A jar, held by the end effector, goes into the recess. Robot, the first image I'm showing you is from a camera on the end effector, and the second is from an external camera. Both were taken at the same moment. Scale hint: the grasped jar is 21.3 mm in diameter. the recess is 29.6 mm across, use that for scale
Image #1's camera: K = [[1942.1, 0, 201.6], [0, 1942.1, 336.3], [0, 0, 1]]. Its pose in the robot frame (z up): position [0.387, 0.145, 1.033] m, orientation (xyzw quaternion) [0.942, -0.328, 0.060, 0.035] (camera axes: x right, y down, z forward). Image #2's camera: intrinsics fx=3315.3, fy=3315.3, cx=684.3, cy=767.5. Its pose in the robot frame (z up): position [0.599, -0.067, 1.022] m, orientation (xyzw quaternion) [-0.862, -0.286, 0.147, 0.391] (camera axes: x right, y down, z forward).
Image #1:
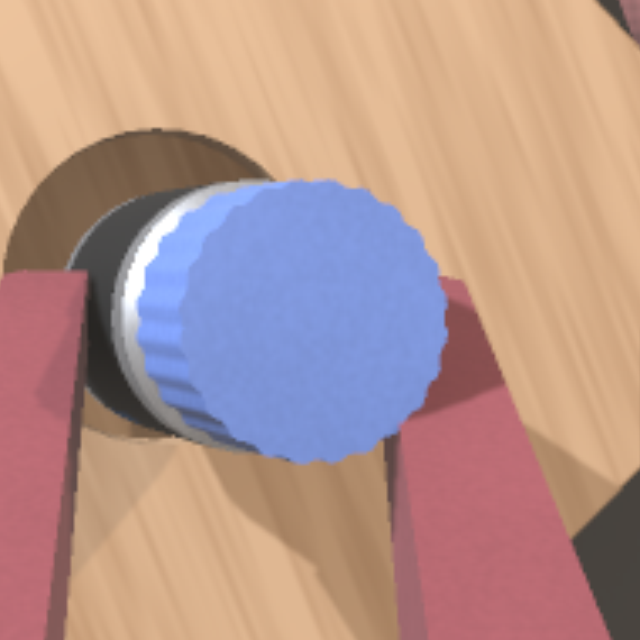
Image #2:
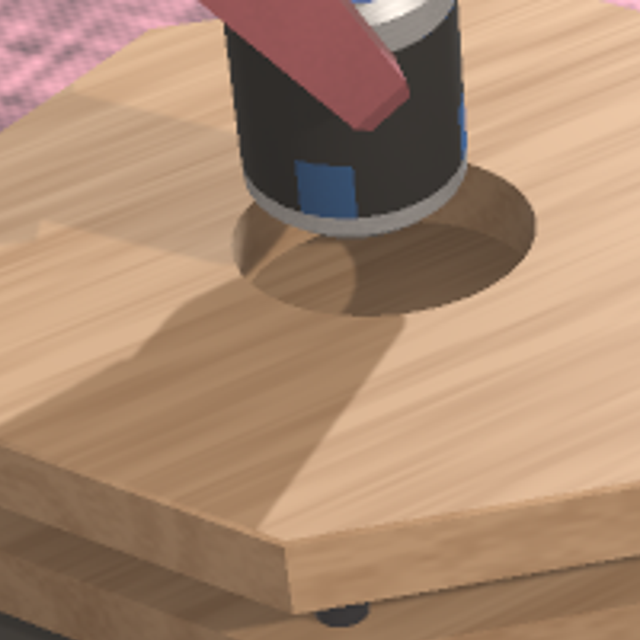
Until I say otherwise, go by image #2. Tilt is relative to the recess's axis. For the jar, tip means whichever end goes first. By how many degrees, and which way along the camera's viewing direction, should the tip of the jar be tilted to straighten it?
8.6° toward the camera

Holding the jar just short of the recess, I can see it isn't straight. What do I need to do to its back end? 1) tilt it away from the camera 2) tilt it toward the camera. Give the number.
1

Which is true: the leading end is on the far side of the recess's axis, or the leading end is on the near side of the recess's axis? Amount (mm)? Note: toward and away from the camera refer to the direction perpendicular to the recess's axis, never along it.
Near side, 0.3 mm
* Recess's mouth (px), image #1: [160, 287]
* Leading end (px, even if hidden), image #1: [169, 310]
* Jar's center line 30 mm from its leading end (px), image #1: [274, 318]
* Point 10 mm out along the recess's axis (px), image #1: [173, 287]
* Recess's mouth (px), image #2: [383, 232]
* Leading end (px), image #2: [356, 179]
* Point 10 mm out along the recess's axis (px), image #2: [374, 141]
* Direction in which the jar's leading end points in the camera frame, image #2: [0.00, 0.65, 0.76]
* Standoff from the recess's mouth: 6.3 mm
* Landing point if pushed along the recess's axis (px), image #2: [363, 236]
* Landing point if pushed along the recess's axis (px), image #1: [161, 309]

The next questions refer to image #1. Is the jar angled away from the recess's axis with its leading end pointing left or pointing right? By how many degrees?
Left, 8.6°

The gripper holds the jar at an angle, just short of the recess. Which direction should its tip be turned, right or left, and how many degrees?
Right, 8.6 degrees
